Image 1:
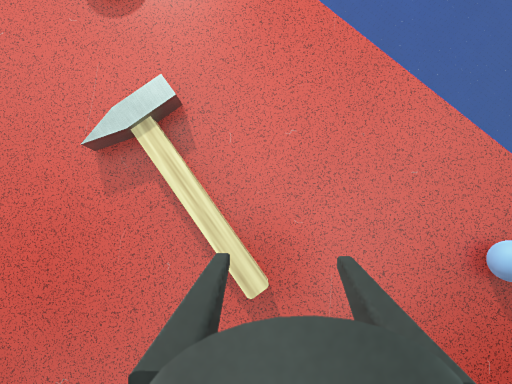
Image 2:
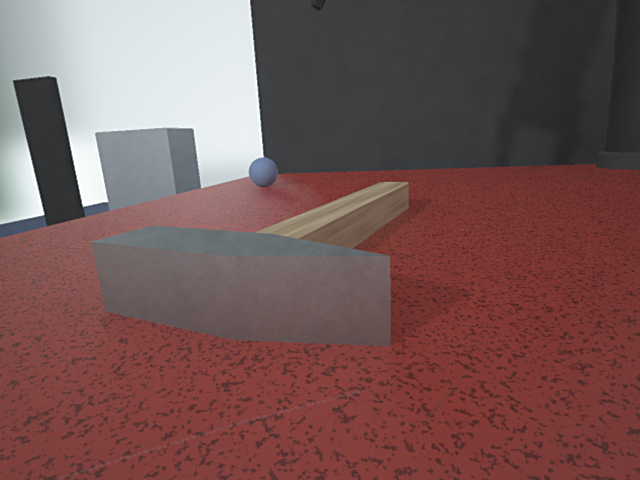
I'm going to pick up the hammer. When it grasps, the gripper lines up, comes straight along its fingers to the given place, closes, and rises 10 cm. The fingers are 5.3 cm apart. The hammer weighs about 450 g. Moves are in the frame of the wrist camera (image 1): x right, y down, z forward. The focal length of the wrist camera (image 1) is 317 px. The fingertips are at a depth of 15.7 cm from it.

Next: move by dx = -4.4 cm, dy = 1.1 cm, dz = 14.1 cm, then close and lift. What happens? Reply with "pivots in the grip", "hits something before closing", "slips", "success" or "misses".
pivots in the grip
